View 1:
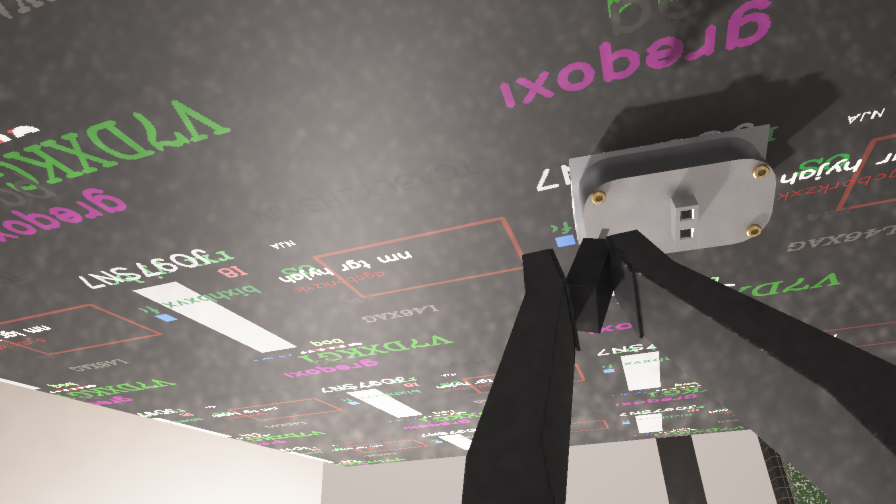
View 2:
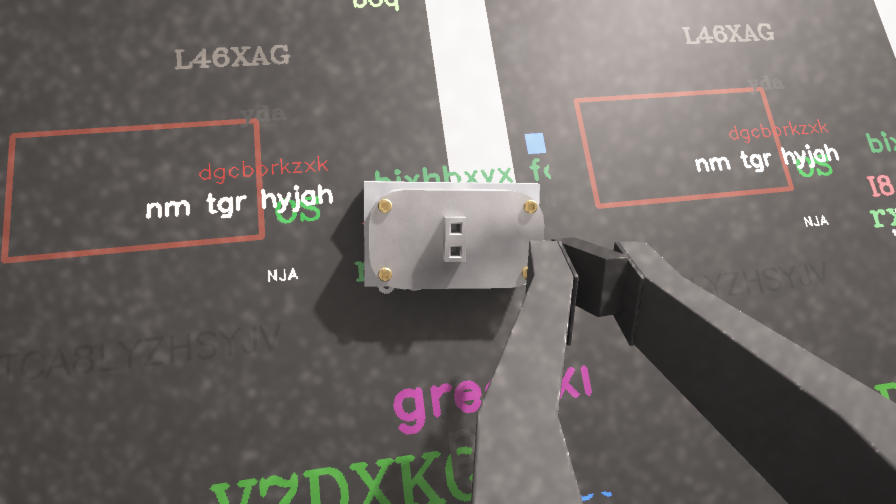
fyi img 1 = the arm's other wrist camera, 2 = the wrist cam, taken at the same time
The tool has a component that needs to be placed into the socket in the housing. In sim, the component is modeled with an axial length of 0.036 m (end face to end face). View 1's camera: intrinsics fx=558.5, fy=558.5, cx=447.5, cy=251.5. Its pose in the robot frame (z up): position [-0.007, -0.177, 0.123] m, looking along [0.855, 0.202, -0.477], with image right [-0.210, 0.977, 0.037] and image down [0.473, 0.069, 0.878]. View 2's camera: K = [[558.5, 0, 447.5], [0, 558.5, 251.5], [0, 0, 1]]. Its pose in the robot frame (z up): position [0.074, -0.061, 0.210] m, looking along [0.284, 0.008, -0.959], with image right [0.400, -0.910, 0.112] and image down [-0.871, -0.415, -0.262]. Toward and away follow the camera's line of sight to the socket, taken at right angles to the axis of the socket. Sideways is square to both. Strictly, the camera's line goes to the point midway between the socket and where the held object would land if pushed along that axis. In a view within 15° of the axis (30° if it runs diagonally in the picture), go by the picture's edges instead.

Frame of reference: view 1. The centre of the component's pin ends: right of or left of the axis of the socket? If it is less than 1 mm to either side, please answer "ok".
left
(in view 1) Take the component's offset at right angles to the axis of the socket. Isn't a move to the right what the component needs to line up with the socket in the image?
Yes
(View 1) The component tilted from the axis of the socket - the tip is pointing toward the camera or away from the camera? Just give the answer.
away
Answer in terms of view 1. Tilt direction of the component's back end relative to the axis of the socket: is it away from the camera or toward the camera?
toward
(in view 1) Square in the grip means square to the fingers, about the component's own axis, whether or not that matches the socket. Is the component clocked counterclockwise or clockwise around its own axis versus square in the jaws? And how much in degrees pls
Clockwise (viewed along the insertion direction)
clockwise, 2 degrees
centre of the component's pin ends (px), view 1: (606, 241)
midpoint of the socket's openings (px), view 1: (686, 224)
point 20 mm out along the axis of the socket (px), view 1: (704, 262)
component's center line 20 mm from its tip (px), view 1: (593, 277)
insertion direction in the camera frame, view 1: [0.06, -0.62, 0.78]
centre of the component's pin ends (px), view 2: (539, 255)
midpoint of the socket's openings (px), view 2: (455, 240)
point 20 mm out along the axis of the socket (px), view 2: (464, 248)
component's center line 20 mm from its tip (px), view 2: (578, 271)
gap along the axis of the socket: 8 mm
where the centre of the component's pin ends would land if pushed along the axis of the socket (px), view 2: (533, 251)
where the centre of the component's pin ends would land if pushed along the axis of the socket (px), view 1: (602, 227)
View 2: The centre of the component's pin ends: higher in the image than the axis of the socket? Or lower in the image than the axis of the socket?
lower
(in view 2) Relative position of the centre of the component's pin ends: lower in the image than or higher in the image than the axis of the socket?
lower
